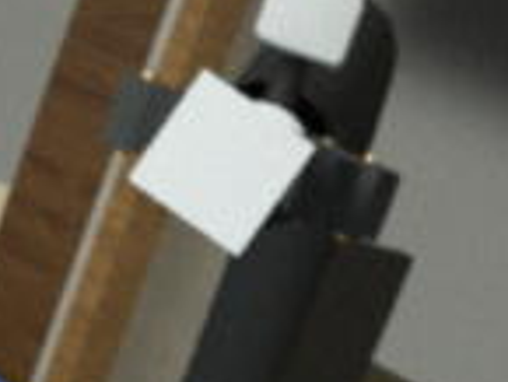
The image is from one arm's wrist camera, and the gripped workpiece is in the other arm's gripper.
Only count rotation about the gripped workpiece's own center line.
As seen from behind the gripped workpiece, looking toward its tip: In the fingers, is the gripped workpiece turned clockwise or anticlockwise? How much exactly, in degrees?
15° anticlockwise
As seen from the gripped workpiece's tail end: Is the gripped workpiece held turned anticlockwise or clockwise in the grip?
Anticlockwise
